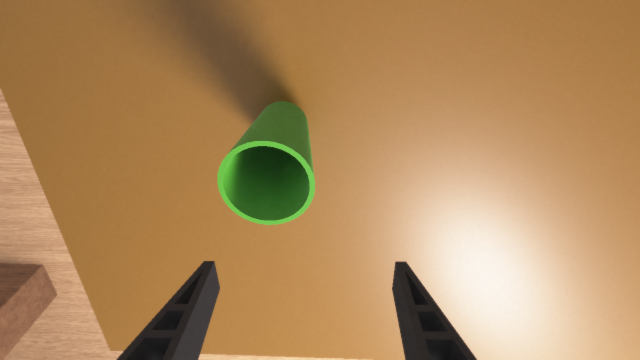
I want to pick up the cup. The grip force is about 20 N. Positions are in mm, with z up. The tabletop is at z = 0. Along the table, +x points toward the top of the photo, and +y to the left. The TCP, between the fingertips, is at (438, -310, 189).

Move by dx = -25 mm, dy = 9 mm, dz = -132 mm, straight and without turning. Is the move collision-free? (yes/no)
no

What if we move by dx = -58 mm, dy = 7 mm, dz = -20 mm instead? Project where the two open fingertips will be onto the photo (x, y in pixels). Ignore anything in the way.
(228, 323) and (364, 324)

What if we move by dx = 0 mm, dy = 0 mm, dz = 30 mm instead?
(196, 334) and (406, 335)

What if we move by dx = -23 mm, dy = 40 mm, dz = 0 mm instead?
(140, 309) and (303, 310)

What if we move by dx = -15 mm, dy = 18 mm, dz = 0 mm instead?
(183, 297) and (351, 298)
